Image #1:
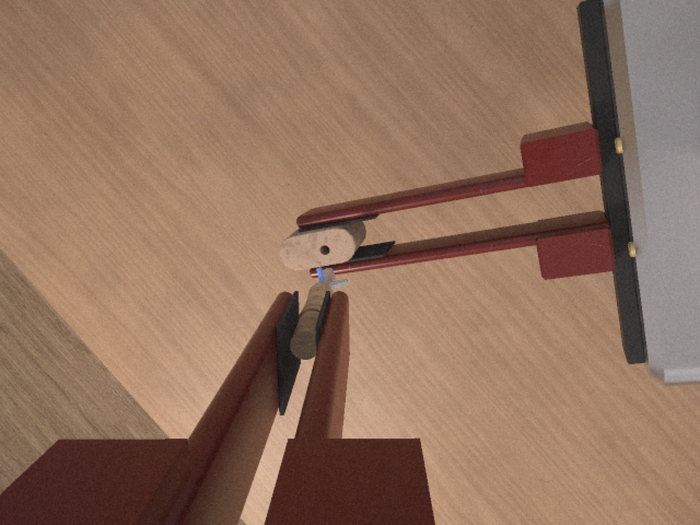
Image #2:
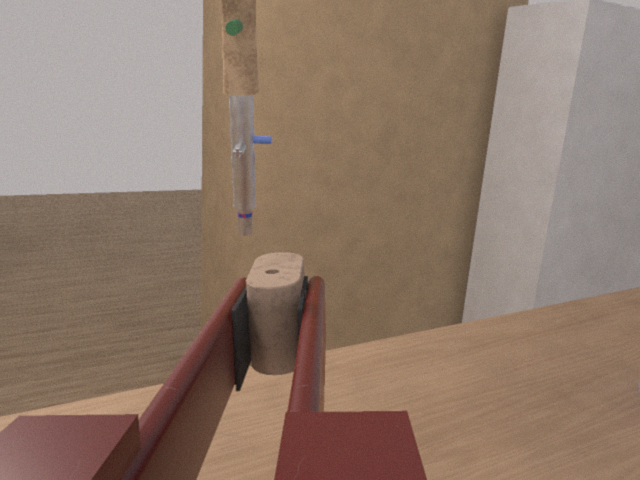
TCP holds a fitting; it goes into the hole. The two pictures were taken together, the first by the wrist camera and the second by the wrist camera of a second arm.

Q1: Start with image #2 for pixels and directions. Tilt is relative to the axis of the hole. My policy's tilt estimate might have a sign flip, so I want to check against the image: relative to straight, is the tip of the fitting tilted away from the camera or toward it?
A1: The tip is tilted away from the camera.

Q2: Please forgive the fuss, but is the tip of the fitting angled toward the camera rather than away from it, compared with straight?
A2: No

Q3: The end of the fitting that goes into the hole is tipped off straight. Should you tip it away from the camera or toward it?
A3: toward

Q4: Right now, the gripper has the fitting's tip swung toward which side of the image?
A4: Left

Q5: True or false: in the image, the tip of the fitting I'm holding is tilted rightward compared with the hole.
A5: False

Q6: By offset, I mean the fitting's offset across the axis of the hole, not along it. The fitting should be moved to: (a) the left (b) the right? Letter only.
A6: b

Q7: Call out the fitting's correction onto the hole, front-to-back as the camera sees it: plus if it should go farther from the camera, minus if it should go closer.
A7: +2.1 mm

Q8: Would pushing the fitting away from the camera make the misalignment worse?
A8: No

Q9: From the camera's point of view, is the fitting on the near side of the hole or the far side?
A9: The near side.
